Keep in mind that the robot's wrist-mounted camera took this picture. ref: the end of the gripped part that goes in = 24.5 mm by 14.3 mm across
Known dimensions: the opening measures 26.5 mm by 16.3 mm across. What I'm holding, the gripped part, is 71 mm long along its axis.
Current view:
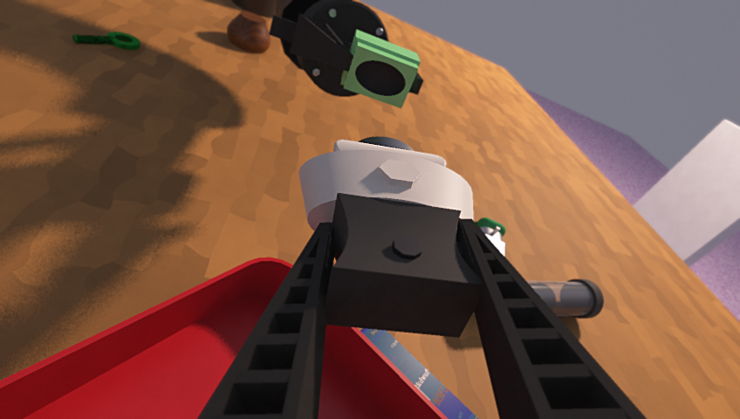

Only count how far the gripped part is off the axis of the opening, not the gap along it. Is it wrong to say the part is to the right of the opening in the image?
Yes
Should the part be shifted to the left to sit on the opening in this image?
No
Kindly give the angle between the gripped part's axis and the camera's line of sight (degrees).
29 deg
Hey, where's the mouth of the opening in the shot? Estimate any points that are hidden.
(380, 78)
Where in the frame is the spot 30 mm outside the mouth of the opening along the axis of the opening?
(382, 100)
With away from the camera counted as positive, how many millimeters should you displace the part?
-6.5 mm
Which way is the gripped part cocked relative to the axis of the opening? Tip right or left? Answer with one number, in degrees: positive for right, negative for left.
-1
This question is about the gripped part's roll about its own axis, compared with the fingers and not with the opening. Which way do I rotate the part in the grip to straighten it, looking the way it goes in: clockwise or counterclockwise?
counterclockwise
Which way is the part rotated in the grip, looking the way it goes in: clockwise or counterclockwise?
clockwise
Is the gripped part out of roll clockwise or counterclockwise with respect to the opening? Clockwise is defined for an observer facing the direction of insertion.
Counterclockwise
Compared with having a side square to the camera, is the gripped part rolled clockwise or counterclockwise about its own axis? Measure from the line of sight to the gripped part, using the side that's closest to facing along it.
Clockwise
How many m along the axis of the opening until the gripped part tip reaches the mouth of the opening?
0.0669 m
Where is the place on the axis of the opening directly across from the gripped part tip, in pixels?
(386, 137)
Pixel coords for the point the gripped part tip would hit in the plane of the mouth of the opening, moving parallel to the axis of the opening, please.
(378, 91)
